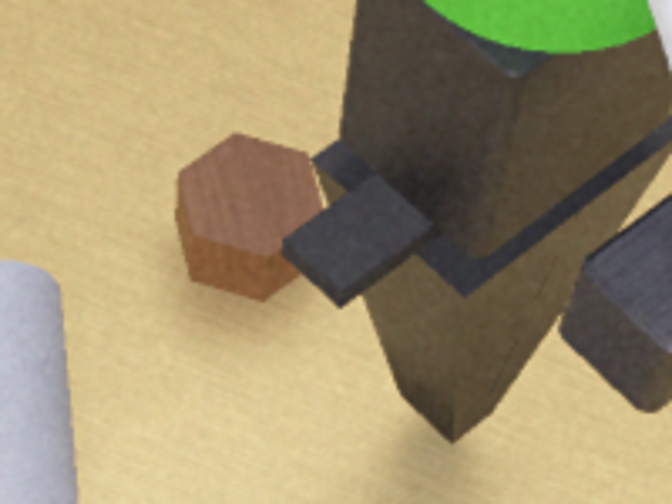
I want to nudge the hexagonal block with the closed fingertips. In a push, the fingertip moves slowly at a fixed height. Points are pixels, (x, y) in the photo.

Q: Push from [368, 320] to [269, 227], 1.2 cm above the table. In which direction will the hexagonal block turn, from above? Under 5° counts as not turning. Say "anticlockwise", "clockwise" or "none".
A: none
